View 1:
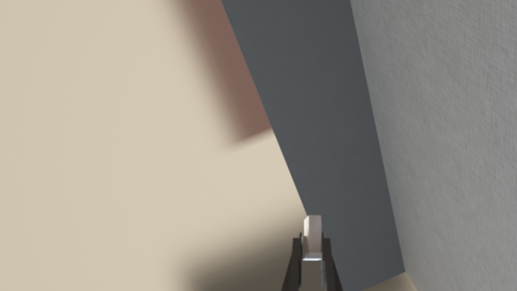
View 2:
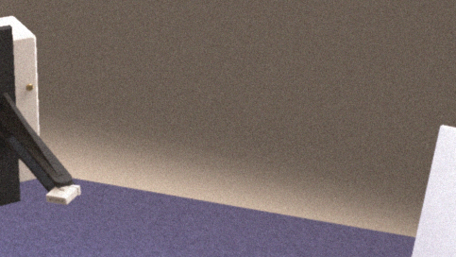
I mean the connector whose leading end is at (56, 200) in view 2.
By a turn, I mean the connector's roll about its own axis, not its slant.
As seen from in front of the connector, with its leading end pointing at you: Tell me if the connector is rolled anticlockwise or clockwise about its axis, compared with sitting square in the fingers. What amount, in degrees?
Anticlockwise, 7 deg
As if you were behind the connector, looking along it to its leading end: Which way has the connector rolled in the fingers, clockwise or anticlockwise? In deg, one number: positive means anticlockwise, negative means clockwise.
-7
